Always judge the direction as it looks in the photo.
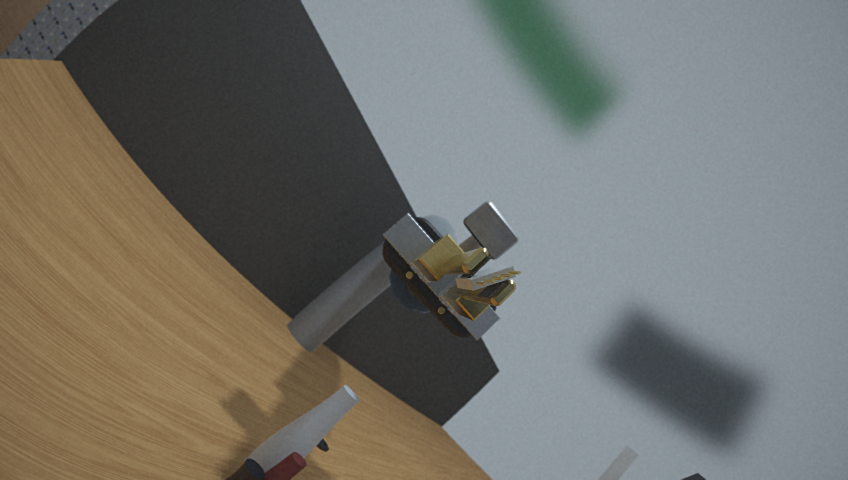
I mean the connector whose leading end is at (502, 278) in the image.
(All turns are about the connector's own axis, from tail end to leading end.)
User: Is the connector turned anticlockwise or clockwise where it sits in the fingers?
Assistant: clockwise
